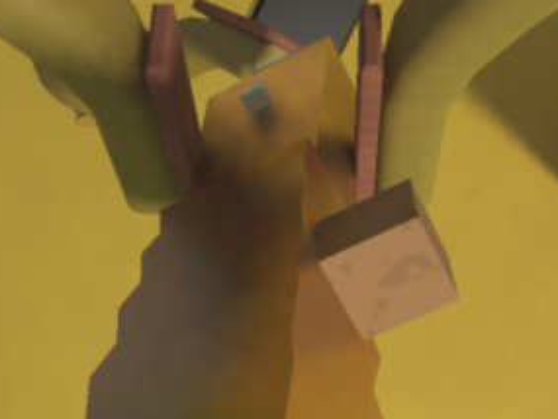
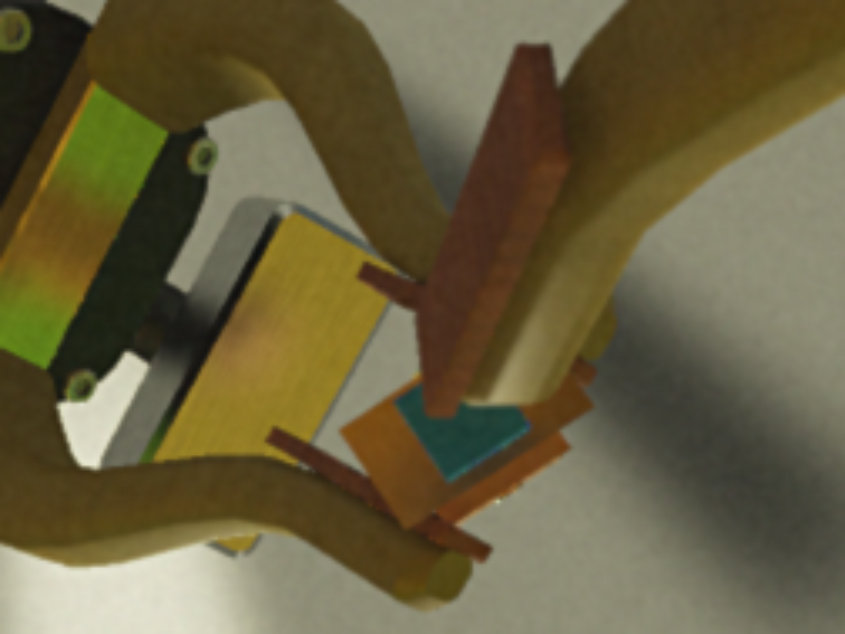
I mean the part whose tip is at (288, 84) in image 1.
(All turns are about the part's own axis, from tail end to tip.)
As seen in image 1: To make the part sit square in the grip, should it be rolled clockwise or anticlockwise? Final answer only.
clockwise
